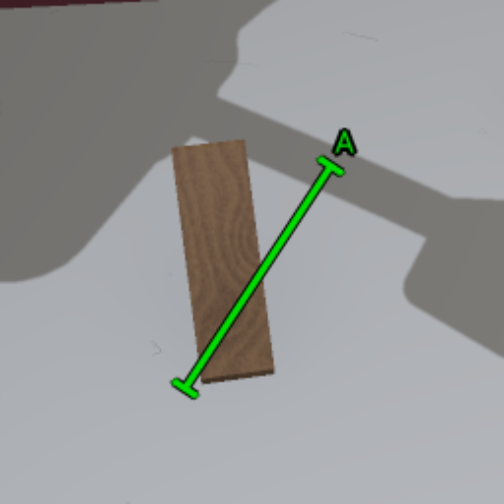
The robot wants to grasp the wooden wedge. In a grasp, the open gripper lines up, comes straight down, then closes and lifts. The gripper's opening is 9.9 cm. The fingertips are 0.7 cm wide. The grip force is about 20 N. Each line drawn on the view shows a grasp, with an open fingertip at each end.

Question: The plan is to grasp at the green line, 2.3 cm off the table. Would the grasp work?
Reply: No.
